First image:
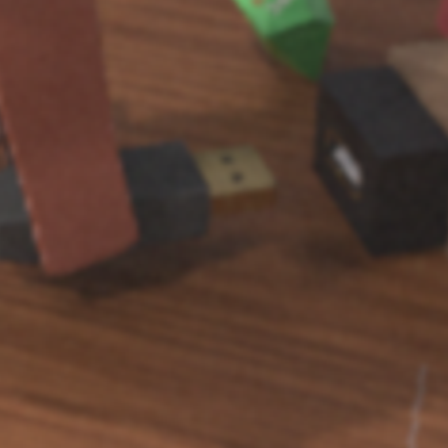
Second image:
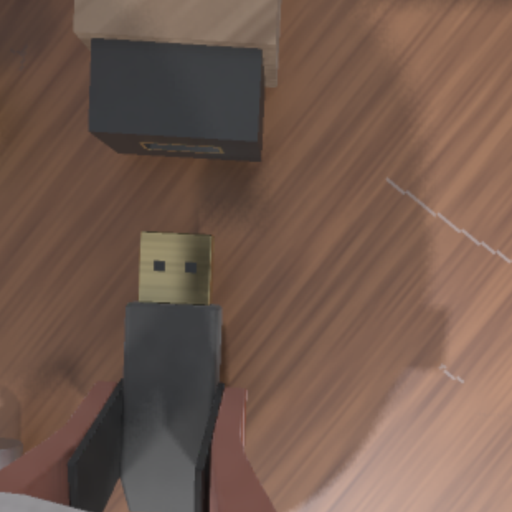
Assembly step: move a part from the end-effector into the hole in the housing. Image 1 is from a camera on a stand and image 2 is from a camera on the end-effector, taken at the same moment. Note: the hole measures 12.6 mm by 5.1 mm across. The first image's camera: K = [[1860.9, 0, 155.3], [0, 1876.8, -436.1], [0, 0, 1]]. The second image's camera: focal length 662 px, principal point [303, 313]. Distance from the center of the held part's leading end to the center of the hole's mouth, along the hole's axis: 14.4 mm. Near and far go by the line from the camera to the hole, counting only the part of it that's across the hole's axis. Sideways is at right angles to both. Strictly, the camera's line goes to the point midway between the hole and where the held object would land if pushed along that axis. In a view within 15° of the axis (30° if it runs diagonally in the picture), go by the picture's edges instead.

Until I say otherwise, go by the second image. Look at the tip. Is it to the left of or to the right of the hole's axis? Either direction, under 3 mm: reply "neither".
neither
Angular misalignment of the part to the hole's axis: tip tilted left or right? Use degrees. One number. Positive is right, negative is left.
0
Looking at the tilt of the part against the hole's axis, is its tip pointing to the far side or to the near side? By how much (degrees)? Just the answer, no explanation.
0°
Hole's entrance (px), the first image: [343, 163]
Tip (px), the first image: [264, 175]
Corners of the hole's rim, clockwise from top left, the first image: [330, 130], [359, 171], [357, 198], [328, 156]
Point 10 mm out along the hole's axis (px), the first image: [288, 172]
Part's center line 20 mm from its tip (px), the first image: [149, 193]
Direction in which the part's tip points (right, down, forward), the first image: [0.95, -0.05, 0.30]
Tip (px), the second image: [178, 233]
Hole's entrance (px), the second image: [182, 148]
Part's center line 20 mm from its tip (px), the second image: [173, 350]
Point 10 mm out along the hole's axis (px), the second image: [179, 207]
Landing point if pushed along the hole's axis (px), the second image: [182, 147]
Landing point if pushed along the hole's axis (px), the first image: [343, 162]
